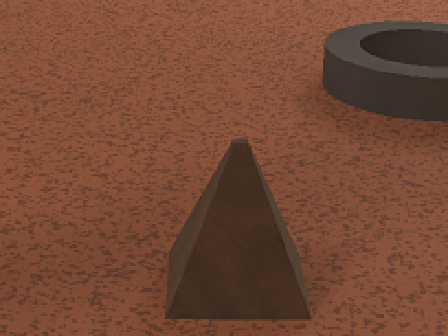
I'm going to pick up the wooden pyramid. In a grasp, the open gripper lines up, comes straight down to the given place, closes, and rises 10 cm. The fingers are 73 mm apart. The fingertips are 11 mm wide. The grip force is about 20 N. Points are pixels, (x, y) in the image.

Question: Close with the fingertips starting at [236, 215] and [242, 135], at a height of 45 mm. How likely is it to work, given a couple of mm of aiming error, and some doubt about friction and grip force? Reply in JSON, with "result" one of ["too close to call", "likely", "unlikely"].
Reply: {"result": "likely"}
